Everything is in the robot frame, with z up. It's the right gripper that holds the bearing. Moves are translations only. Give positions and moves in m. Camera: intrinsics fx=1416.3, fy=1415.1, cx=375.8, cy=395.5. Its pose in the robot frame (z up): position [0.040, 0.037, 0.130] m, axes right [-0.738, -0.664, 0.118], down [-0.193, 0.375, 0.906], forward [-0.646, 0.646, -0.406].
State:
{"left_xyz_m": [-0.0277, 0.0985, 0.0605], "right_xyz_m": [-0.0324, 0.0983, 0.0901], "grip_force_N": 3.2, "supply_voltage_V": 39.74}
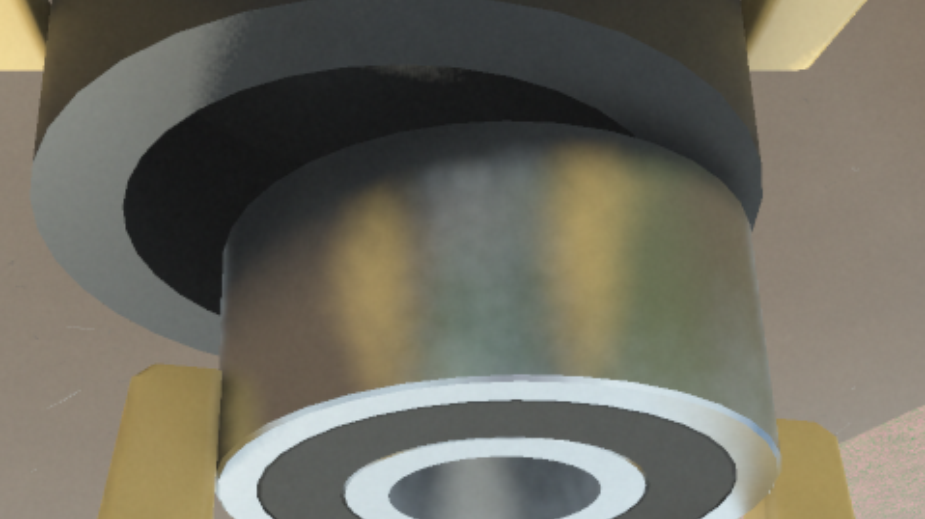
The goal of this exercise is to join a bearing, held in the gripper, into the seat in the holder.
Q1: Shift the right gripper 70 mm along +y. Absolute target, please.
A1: [-0.0324, 0.1683, 0.0901]
